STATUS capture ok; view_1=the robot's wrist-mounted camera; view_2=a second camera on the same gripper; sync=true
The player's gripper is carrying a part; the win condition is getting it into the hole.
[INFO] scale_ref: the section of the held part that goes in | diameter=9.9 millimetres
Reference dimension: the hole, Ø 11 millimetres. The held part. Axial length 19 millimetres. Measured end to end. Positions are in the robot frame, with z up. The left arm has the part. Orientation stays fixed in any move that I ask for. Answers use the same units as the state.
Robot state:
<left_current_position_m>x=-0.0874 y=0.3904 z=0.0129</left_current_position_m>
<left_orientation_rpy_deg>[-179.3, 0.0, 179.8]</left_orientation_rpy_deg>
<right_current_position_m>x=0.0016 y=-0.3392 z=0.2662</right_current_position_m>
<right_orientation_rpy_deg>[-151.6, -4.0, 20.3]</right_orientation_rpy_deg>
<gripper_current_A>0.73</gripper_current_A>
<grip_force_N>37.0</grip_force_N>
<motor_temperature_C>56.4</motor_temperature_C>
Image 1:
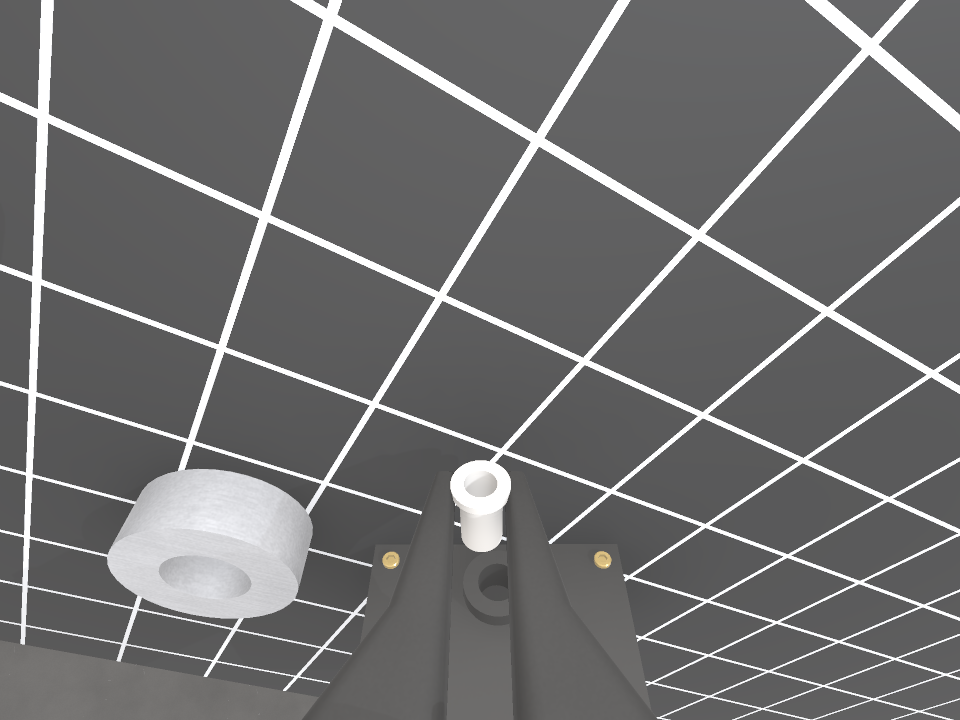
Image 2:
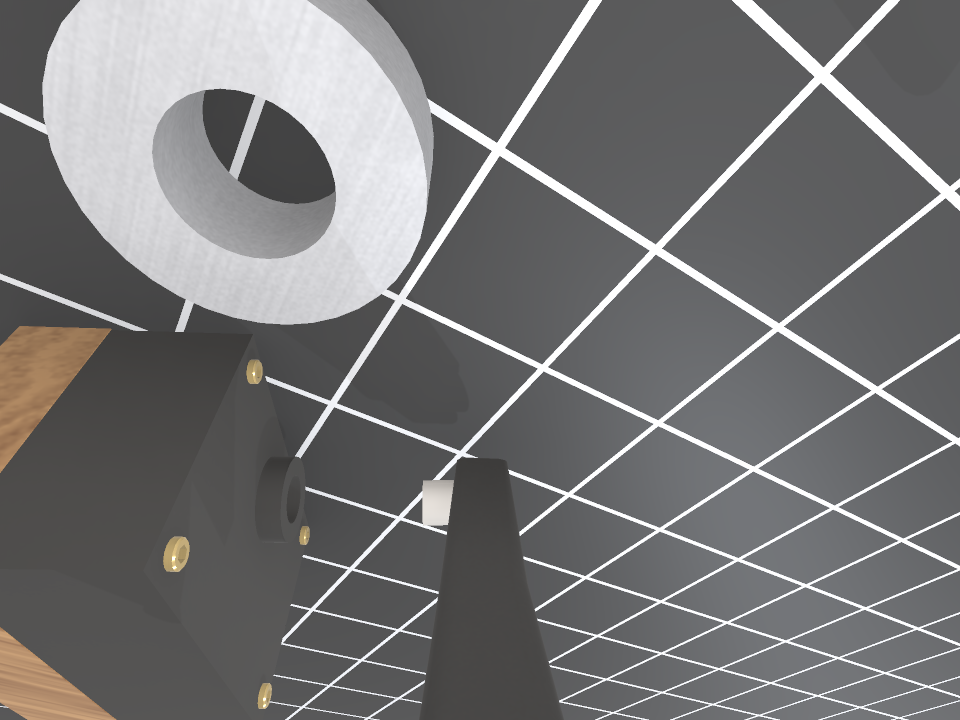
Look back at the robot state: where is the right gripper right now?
x=0.0016 y=-0.3392 z=0.2662

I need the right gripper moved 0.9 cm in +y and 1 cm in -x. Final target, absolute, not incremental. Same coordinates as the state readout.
x=-0.0084 y=-0.3302 z=0.2662
